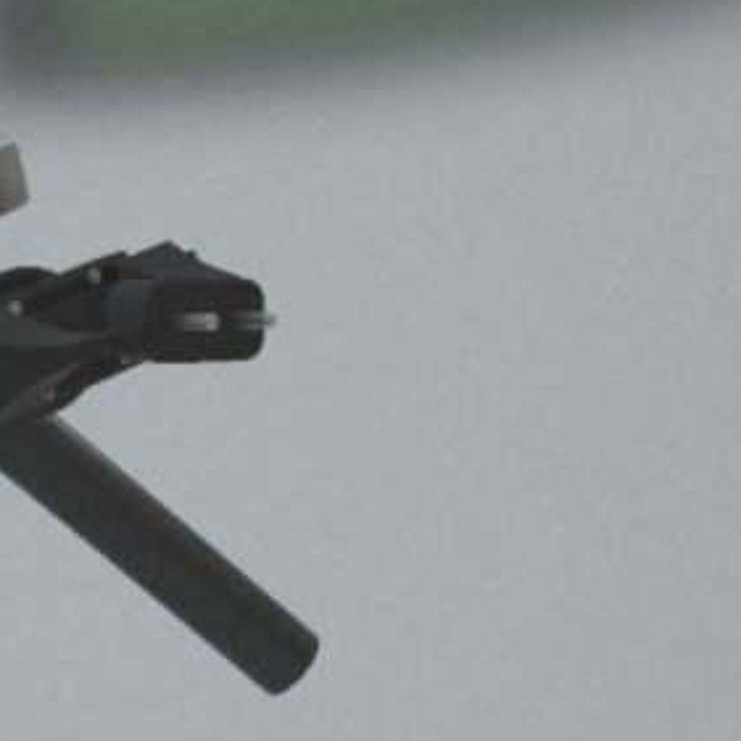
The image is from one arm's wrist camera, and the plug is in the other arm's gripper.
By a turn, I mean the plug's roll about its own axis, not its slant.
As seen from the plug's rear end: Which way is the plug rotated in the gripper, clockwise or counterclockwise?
Counterclockwise
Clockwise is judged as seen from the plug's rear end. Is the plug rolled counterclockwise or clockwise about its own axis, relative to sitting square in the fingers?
Counterclockwise
